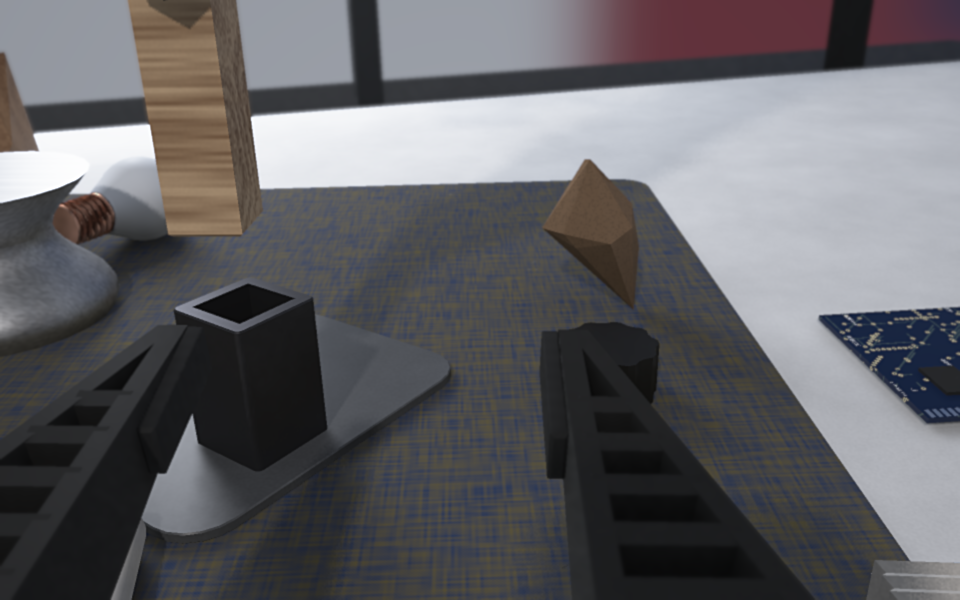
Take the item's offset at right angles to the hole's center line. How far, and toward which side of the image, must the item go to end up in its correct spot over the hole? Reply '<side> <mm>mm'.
right 3.1mm

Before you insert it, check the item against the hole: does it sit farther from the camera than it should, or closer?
Closer

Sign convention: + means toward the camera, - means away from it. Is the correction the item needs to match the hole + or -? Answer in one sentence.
The correction is -.
